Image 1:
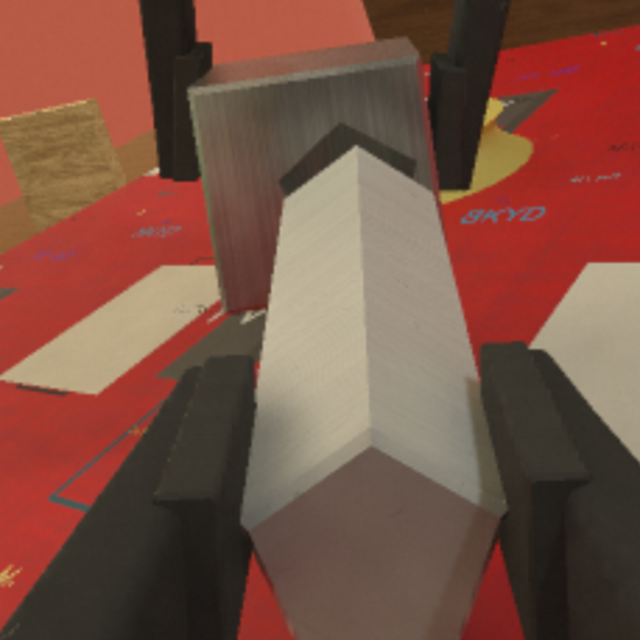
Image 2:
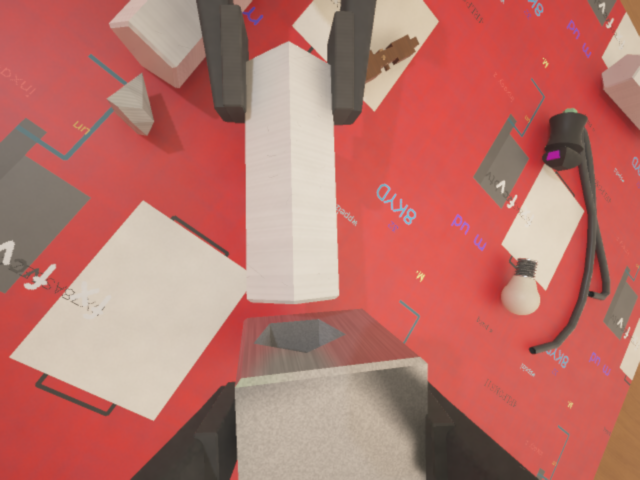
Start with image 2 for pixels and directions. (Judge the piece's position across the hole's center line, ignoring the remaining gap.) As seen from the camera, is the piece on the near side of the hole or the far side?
far
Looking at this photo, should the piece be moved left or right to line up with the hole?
It should be moved right.
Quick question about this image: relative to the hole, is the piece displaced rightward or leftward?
It's displaced leftward.
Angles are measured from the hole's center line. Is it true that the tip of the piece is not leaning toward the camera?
No
